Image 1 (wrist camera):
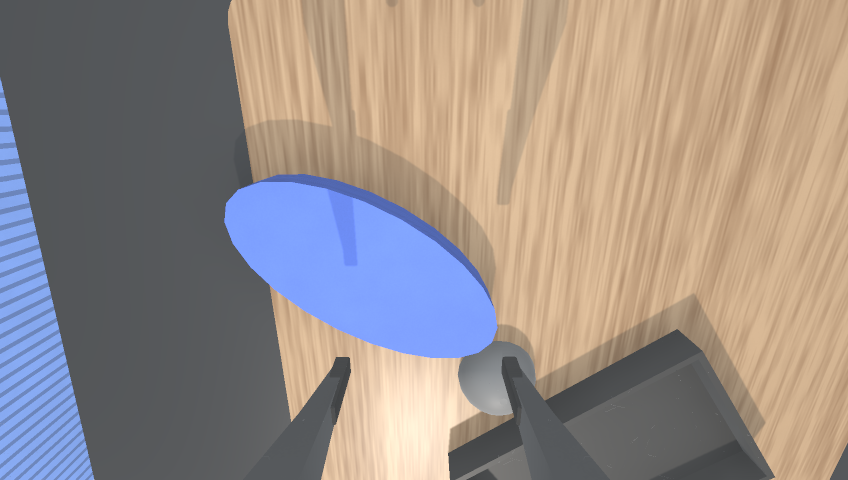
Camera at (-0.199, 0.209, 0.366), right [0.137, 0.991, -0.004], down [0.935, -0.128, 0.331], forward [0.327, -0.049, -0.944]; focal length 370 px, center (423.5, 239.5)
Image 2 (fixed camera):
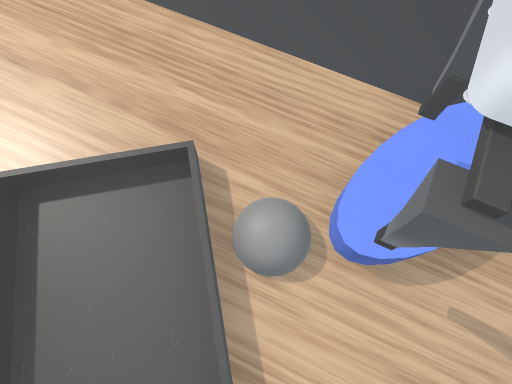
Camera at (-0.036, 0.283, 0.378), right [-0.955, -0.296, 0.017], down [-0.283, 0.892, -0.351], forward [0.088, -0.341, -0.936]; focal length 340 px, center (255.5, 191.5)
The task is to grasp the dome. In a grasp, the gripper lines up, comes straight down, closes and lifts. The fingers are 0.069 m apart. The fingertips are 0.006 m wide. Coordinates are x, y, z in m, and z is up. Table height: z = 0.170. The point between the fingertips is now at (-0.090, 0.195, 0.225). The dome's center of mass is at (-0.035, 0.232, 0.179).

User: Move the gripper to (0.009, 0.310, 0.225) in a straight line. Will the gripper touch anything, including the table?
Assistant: No.
